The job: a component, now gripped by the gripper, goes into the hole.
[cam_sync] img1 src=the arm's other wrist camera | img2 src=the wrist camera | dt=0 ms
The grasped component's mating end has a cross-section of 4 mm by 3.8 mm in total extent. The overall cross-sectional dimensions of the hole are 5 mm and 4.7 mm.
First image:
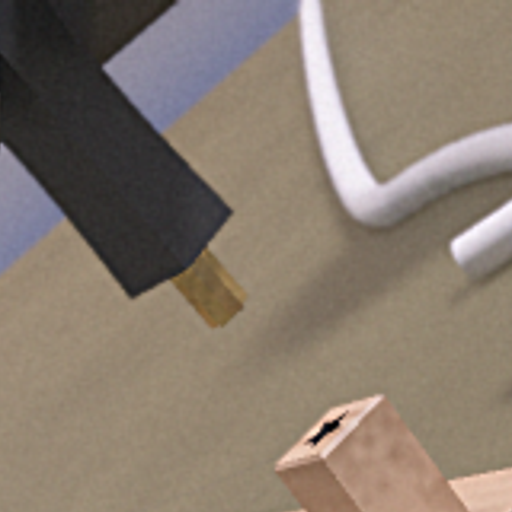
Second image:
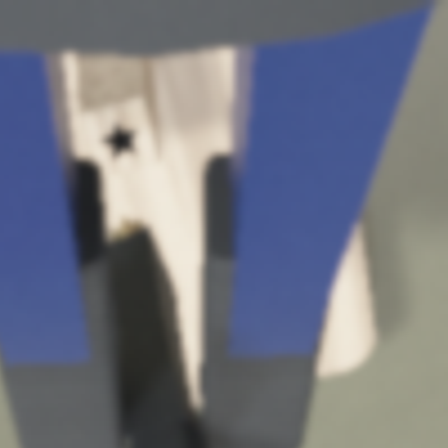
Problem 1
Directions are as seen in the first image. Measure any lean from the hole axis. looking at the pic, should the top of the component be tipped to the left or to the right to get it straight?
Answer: right

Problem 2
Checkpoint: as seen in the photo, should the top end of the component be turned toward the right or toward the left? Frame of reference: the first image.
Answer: right

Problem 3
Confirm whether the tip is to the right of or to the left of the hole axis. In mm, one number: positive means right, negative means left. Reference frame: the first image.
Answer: -0.5

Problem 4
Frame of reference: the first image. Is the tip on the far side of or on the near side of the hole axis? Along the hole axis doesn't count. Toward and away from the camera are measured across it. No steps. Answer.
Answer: far side

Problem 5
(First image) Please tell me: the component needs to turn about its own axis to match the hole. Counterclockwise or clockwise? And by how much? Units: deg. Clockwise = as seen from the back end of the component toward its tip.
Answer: Unclear from this view: somewhere between 26 degrees clockwise and 4 degrees counterclockwise. I'd look again from closer, or from another side.

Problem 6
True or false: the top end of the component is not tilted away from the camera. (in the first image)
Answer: True

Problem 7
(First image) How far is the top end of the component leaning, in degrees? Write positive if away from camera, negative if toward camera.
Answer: -3°
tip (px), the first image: (231,314)
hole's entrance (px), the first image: (325,430)
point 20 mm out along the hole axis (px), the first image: (180,236)
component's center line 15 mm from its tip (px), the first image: (109,173)
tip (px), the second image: (128,229)
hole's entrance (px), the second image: (121,141)
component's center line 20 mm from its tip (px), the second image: (152,359)
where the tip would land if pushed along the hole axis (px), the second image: (122,150)
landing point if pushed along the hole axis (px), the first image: (319,431)
